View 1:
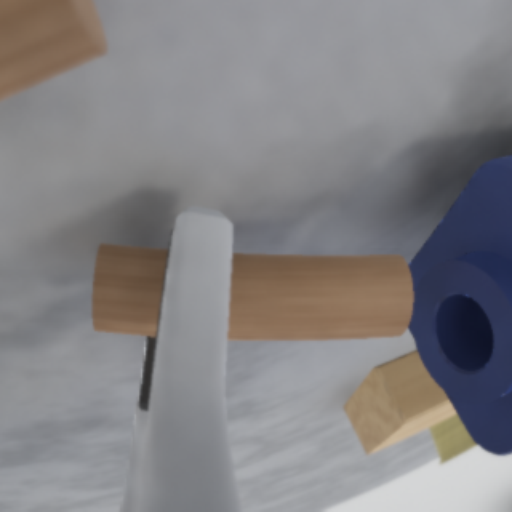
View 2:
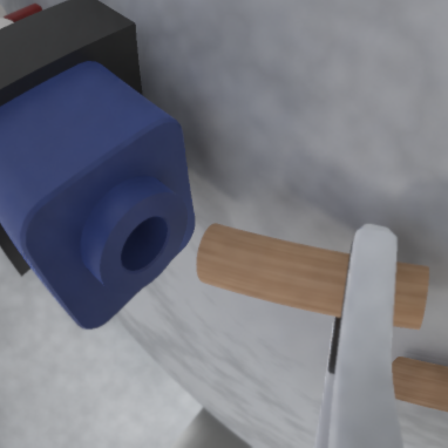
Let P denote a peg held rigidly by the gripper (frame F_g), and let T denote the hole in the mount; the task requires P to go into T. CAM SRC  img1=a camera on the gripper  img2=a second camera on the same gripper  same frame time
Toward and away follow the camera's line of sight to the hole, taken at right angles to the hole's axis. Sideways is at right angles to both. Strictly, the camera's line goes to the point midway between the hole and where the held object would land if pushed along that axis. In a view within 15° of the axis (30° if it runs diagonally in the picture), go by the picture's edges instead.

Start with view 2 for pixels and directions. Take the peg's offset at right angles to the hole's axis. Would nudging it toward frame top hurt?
Yes
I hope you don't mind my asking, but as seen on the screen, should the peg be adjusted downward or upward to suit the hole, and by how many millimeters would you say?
Downward, 5.3 mm
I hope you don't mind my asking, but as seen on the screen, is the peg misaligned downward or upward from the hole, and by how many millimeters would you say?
Upward, 5.3 mm
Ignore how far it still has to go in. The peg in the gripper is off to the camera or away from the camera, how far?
Away from the camera, 4.3 mm.
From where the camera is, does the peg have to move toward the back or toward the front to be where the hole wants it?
front
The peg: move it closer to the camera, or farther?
Closer
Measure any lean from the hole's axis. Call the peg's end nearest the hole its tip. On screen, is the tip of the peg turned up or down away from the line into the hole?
down
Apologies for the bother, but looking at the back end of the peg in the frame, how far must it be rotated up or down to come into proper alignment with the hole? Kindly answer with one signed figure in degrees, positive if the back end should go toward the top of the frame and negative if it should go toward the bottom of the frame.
-19°
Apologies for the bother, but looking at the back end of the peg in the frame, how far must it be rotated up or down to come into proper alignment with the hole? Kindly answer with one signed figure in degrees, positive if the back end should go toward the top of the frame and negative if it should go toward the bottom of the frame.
-19°
